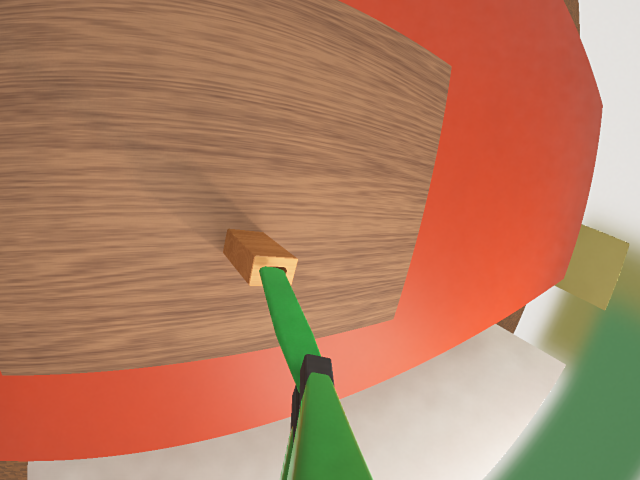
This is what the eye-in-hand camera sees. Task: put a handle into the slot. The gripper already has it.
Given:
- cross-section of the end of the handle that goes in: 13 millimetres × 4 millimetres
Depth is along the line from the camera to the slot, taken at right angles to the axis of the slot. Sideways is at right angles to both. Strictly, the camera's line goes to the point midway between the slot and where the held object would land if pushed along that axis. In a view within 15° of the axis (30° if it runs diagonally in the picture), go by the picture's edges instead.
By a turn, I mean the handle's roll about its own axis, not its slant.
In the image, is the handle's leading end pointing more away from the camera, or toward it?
away
